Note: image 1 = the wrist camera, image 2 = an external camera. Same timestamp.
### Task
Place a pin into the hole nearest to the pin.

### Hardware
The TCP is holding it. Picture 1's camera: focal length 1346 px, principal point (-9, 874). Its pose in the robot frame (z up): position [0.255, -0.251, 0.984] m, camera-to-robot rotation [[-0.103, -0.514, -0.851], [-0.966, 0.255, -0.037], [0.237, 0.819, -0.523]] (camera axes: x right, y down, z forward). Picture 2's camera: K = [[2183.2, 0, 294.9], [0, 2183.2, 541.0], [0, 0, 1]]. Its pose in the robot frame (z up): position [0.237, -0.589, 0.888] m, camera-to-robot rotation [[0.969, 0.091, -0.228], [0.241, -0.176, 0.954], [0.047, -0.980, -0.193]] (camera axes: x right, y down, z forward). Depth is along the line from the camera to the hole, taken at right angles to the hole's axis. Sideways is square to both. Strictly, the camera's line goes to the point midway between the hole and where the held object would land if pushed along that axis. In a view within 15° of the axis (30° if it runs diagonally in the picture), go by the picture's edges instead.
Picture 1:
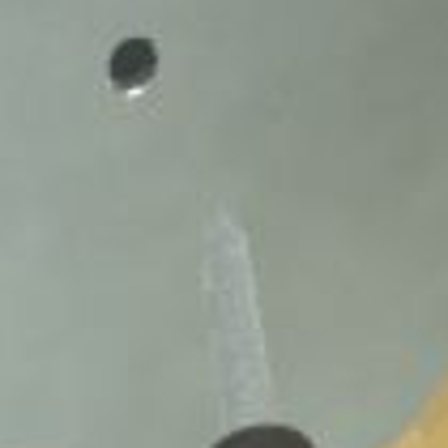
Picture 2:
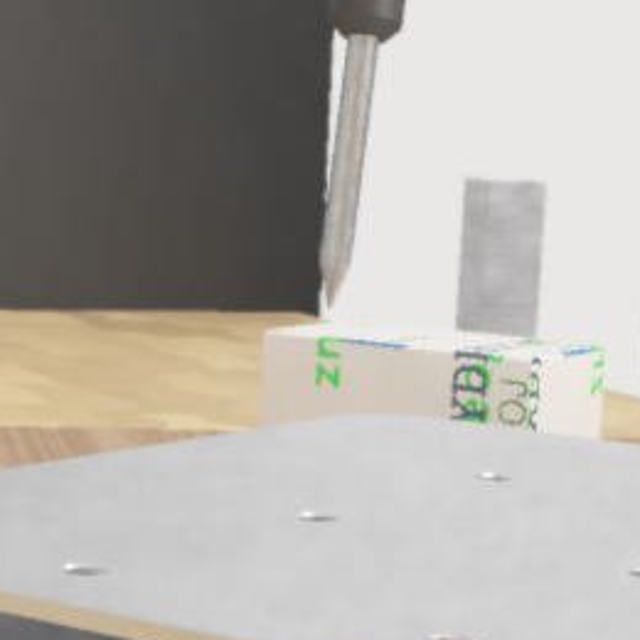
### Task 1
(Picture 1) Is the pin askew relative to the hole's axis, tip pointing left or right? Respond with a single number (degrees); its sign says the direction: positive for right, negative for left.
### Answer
11
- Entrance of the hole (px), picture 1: (133, 66)
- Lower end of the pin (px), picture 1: (217, 208)
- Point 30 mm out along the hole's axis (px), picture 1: (218, 214)
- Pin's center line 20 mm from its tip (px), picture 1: (236, 330)
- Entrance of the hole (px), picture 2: (318, 517)
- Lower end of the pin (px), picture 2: (329, 308)
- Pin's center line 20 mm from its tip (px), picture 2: (347, 165)
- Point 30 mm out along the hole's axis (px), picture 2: (328, 303)
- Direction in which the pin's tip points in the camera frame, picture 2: [-0.13, 0.99, -0.03]
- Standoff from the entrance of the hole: 29 mm
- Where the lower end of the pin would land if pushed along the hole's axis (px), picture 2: (319, 517)
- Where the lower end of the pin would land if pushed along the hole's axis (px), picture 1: (133, 64)
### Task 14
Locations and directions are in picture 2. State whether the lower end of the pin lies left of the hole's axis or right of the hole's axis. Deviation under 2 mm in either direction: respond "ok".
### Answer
ok
